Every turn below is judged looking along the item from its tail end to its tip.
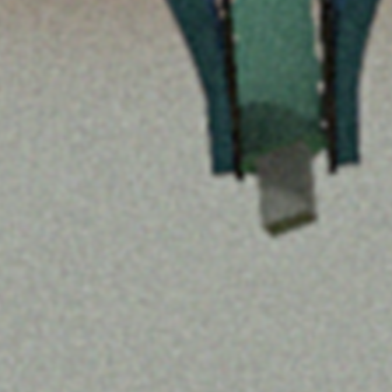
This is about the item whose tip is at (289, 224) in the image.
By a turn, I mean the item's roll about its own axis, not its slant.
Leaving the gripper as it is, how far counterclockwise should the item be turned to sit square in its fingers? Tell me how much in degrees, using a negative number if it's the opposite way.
25

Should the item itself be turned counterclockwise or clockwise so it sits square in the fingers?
Counterclockwise
